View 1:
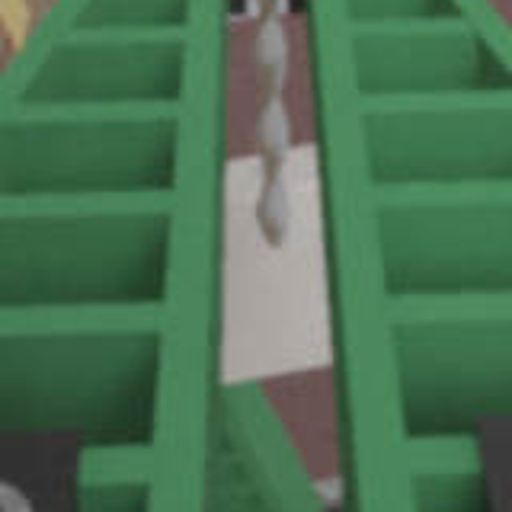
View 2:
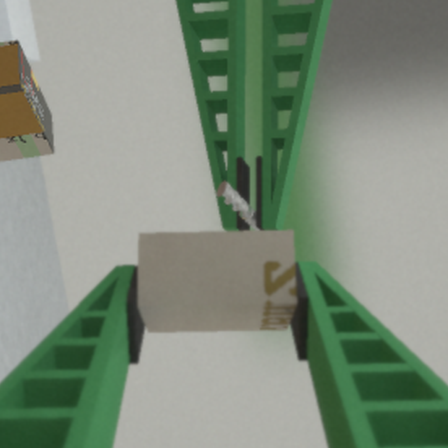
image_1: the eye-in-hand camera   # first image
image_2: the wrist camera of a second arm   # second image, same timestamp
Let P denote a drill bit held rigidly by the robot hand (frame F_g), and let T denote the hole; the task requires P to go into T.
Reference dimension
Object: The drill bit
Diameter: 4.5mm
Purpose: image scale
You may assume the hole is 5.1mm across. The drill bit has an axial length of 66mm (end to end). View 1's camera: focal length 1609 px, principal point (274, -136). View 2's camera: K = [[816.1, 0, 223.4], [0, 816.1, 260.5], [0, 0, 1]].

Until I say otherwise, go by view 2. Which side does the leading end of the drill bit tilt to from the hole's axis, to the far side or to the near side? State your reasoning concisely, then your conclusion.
Leading end at (221, 189)
50 mm back along its center line: (253, 219)
If it were straight, that would be at (221, 248)
The difference has a component of 26.2 px to the far side
At about 2.95 px/mm, that's 26.2 / 2.95 = 8.9 mm
Its rear end leans asin(8.9 / 50) = 10° that way, so its leading end points to the near side
=> near side
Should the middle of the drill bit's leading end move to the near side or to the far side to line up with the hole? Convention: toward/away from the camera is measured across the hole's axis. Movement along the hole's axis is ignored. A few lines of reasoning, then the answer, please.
View 2: leading end at (221, 189), hole at (208, 306)
View 1: leading end at (273, 239), hole at (263, 168)
Let g be the gap along the axis, d the offset away from view 2's camera, and s the offset to the right in view 2
s ≈ 4.0 mm
In view 2 it looks -30.4 mm out along the axis: 0.24 g - 0.97 d + 0.04 s = -30.4
In view 1 it looks -8.9 mm out along the axis: 0.94 g - 0.34 d - 0.05 s = -8.9
Solving: g = 2.4 mm, d = 32.1 mm
=> near side
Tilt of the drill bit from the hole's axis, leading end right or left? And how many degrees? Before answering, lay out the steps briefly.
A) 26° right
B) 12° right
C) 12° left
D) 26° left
Leading end at (221, 189)
50 mm back along its center line: (253, 219)
If it were straight, that would be at (221, 248)
The difference has a component of 32.5 px right
At about 3.12 px/mm, that's 32.5 / 3.12 = 10.4 mm
Its rear end leans asin(10.4 / 50) = 12° that way, so its leading end points left
=> C
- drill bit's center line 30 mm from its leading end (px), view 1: (267, 29)
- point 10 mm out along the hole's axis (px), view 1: (248, 105)
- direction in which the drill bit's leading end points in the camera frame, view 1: [0.02, 0.93, 0.36]
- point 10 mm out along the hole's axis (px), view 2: (209, 315)
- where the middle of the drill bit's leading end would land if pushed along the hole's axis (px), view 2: (221, 185)
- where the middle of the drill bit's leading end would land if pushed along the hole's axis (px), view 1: (277, 256)
